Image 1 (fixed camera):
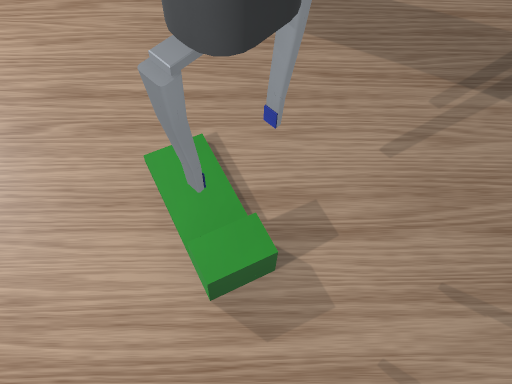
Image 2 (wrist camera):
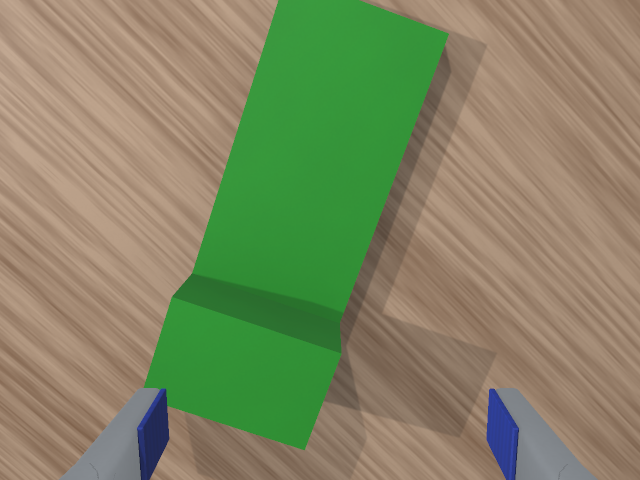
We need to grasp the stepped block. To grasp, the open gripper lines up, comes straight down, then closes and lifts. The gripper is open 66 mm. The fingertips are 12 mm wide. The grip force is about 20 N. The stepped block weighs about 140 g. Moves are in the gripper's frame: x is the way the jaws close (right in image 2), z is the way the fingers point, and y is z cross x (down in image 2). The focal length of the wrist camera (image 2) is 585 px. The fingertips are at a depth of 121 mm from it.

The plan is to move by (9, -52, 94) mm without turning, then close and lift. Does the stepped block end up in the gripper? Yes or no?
No
